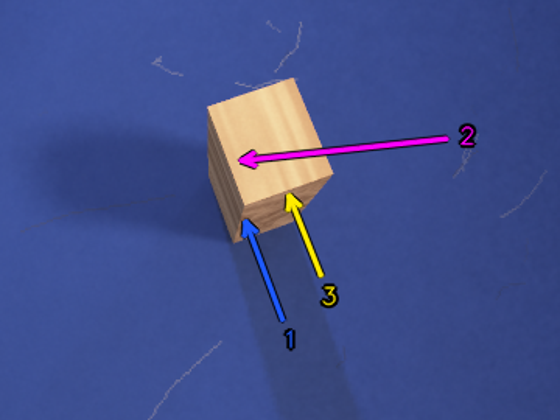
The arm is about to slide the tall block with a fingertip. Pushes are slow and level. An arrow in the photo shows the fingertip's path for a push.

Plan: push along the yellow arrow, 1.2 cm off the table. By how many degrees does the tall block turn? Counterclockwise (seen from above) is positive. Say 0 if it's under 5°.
34

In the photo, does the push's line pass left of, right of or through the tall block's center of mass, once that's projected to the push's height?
Right of it

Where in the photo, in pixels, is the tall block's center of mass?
(258, 174)

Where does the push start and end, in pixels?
From (320, 275) to (289, 196)
